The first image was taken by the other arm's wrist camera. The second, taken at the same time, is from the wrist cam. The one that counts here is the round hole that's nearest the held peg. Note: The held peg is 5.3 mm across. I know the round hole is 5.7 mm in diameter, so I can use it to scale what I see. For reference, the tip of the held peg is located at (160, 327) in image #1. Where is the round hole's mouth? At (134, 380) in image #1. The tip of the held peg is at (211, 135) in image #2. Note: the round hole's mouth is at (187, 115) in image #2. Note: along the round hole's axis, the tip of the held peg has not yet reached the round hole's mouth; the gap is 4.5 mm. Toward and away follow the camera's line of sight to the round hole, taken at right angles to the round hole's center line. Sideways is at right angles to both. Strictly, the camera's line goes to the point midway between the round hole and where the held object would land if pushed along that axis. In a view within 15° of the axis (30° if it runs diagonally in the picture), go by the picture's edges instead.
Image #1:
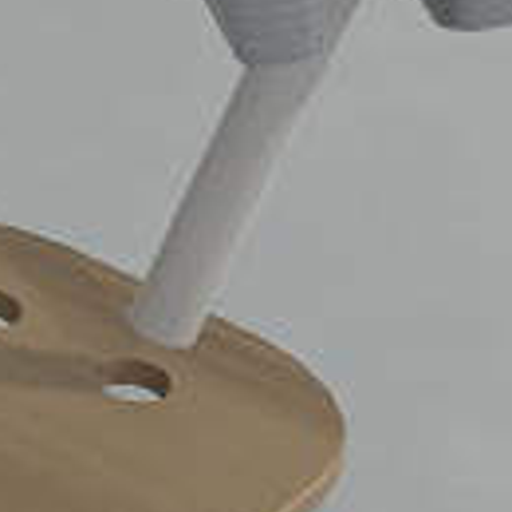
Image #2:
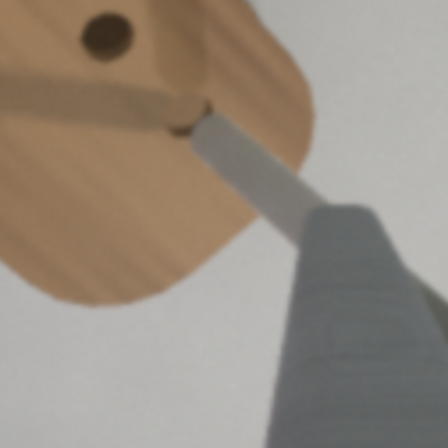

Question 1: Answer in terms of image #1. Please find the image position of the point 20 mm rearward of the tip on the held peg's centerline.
(272, 94)

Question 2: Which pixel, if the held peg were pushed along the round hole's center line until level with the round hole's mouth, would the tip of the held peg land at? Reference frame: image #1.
(150, 379)

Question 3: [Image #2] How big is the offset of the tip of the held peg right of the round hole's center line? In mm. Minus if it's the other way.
1.2

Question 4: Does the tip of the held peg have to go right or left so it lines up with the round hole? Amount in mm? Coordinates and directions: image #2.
left, 1.2 mm

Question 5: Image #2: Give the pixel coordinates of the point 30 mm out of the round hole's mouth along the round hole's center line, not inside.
(288, 297)

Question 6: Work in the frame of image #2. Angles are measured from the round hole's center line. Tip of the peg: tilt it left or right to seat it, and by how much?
Right by 13.1°

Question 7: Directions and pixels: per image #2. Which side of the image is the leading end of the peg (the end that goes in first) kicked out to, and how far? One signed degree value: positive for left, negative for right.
13.1°

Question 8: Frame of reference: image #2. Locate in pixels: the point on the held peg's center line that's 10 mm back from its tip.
(266, 184)

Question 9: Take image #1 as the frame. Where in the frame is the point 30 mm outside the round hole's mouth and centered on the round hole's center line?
(203, 20)

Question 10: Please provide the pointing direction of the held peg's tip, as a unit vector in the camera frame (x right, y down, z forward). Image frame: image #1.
[-0.32, 0.79, 0.53]

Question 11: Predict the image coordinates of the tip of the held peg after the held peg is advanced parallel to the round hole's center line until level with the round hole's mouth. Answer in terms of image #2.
(199, 113)
